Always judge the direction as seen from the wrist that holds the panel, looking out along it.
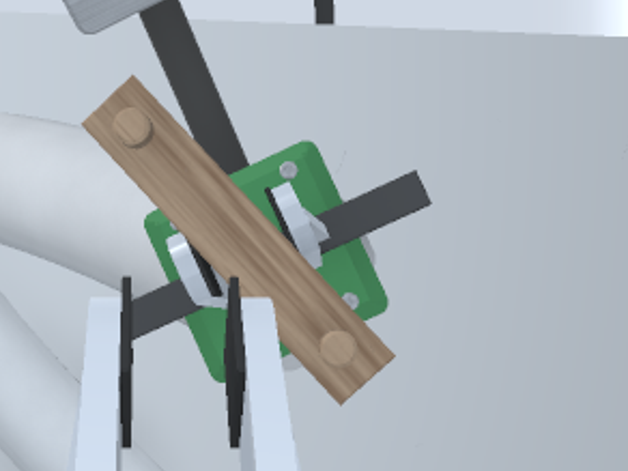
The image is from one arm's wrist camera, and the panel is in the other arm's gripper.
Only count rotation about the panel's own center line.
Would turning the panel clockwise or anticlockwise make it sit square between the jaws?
anticlockwise

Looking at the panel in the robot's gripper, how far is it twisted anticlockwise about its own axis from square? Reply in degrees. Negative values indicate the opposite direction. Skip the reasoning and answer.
-18.1
